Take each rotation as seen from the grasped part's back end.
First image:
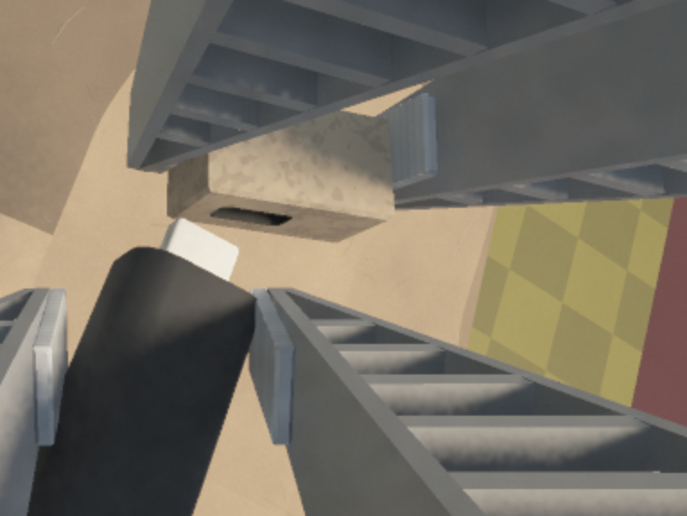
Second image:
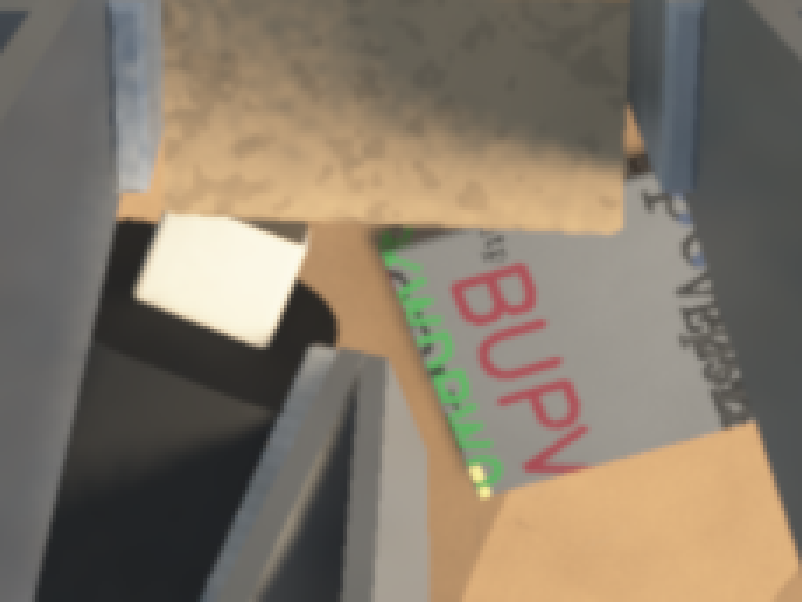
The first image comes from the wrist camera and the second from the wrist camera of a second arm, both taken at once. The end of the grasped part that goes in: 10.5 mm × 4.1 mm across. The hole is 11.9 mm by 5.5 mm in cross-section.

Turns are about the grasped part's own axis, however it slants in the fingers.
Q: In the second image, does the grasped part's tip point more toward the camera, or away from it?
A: Toward
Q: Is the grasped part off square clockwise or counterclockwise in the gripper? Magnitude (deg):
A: 22° clockwise
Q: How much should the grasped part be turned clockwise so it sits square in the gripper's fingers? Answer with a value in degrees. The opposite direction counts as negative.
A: -22
